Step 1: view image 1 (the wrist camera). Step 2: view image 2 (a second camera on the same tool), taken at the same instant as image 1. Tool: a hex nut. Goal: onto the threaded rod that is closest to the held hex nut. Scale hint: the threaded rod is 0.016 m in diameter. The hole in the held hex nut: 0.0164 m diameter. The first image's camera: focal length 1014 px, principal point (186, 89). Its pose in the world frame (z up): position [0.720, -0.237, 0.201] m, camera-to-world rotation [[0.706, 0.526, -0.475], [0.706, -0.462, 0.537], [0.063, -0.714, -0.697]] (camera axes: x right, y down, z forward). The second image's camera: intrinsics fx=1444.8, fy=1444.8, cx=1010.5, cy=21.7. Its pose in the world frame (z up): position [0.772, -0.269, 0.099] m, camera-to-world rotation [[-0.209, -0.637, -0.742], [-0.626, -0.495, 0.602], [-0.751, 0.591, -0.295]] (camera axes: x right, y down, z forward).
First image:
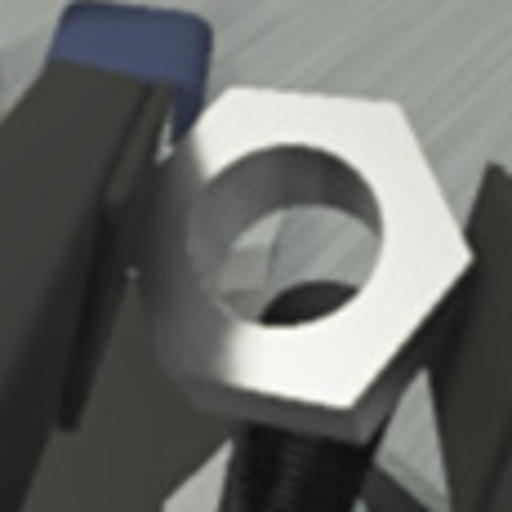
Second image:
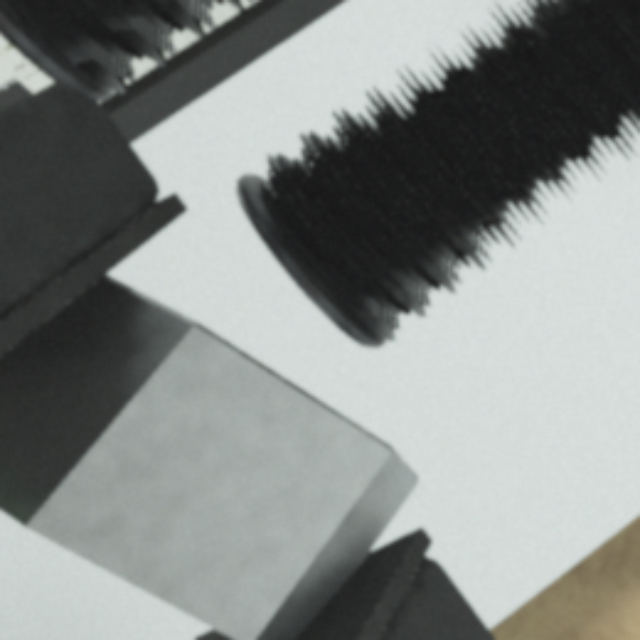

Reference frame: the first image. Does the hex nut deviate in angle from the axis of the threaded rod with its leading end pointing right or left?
right

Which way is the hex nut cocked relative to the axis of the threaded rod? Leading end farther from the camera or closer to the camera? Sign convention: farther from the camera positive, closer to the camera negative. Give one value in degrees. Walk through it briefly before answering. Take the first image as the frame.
Leading end at (306, 287)
10 mm back along its center line: (290, 247)
If it were straight, that would be at (323, 220)
The difference has a component of 30.0 px closer to the camera
At about 9.17 px/mm, that's 30.0 / 9.17 = 3.3 mm
Its rear end leans asin(3.3 / 10) = 19° that way, so its leading end points farther from the camera
Final answer: +19

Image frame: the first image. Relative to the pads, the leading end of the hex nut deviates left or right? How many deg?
right, 18°
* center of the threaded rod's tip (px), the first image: (333, 342)
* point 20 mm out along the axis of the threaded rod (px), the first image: (373, 212)
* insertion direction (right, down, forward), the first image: [-0.06, 0.71, 0.70]
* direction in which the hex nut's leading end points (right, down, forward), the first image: [0.23, 0.50, 0.83]
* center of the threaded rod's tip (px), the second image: (305, 267)
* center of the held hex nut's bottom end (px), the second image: (251, 370)
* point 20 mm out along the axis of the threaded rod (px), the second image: (34, 461)
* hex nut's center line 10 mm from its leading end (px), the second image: (146, 501)
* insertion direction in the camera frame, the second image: [0.75, -0.59, 0.30]
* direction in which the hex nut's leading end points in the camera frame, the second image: [0.45, -0.76, 0.48]
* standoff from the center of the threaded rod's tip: 7.0 mm
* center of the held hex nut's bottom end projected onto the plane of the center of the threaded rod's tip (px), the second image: (340, 305)
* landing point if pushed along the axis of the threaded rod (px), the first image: (295, 328)

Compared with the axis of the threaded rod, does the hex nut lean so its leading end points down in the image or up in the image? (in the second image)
up

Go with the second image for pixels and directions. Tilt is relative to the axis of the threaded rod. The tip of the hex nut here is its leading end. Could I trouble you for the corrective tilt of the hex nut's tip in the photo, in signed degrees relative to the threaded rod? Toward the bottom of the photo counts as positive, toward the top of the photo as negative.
+17°

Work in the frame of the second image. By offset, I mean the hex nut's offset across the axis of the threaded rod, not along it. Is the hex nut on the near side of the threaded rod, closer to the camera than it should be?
No

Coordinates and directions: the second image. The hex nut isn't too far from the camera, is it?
Yes, it is.
